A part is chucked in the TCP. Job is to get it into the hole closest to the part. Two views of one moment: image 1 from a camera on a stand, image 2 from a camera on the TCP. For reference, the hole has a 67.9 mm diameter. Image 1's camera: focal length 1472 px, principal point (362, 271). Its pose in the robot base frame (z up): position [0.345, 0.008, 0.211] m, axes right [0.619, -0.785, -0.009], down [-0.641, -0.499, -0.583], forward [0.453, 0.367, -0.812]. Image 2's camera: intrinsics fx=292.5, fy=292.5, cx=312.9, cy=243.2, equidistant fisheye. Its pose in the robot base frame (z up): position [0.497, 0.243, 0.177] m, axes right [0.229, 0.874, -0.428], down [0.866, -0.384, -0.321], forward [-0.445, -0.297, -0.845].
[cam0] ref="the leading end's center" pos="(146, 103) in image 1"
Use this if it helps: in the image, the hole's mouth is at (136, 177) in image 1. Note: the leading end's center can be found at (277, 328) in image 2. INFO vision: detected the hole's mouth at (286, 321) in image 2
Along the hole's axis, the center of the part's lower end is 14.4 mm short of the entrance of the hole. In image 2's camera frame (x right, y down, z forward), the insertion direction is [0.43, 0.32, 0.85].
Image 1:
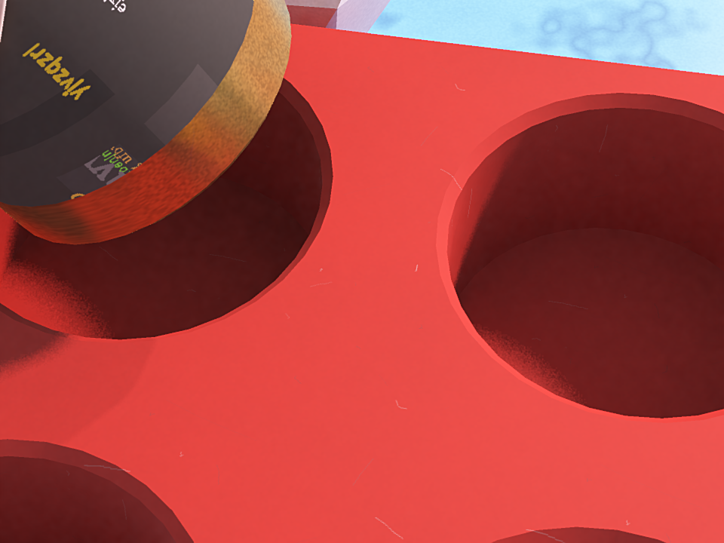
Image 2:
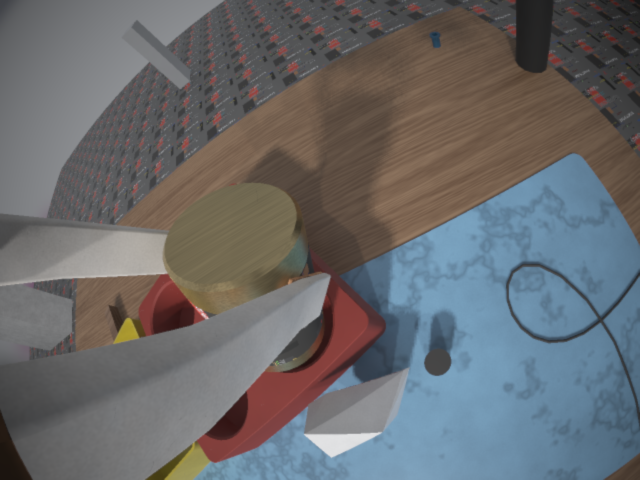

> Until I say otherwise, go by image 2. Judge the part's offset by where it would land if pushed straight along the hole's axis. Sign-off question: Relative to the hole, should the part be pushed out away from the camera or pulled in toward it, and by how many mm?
Out away from the camera, 2.9 mm
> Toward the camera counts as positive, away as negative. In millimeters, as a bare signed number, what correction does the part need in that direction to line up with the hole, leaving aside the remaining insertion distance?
-2.9
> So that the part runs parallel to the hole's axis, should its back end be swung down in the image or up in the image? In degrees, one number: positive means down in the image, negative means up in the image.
24
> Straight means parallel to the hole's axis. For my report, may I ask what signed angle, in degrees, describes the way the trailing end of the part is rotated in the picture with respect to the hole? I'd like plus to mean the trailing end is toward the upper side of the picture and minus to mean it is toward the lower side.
+24°
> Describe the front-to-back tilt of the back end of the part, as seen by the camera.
Leaning toward the camera
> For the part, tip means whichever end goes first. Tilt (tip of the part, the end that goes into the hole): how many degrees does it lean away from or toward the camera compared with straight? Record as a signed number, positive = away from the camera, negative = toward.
14°
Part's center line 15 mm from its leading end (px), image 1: (96, 50)
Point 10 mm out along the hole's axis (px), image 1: (128, 141)
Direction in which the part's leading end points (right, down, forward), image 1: [0.47, 0.51, 0.72]
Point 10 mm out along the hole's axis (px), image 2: (278, 319)
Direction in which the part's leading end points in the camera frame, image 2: [0.13, 0.67, 0.73]
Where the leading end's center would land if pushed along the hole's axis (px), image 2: (288, 329)
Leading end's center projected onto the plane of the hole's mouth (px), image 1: (156, 155)
